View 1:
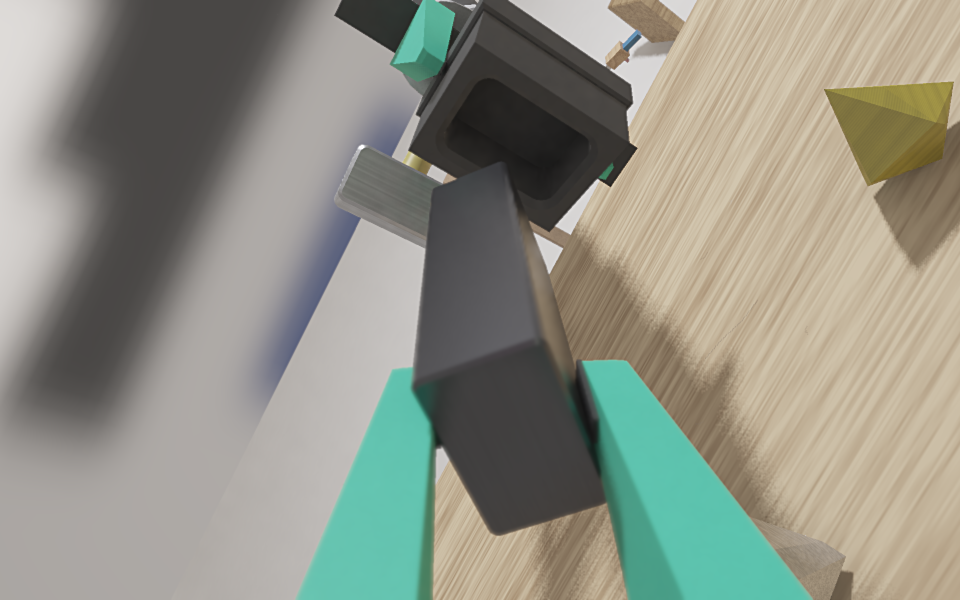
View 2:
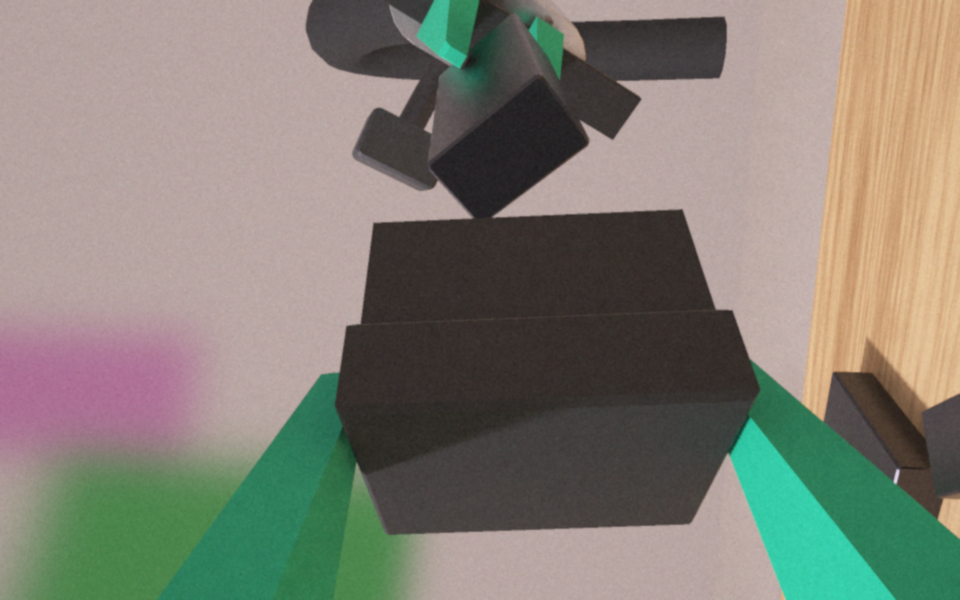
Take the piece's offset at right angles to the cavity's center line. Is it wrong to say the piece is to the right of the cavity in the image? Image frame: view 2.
Yes

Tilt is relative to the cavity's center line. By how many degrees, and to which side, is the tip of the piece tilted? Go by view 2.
2° to the right

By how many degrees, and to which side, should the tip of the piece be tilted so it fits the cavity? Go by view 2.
2° to the left

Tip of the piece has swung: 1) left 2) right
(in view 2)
2

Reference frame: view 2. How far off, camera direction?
3.8 mm too close to the camera.

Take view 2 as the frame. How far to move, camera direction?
3.8 mm away from the camera.

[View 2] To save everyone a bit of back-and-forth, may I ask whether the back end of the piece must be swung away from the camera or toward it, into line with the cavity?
Toward
